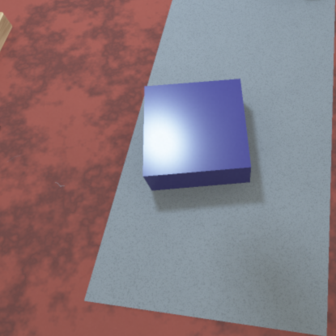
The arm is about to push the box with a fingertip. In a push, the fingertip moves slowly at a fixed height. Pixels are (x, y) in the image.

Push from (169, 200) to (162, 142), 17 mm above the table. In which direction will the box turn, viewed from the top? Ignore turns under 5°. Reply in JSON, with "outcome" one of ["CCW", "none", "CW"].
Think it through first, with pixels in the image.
In the image, it goes mostly up.
The center of mass is at (196, 133).
The push's line passes left of the center of mass.
Pushing up, left of the center of mass, turns it clockwise.
Answer: {"outcome": "CW"}
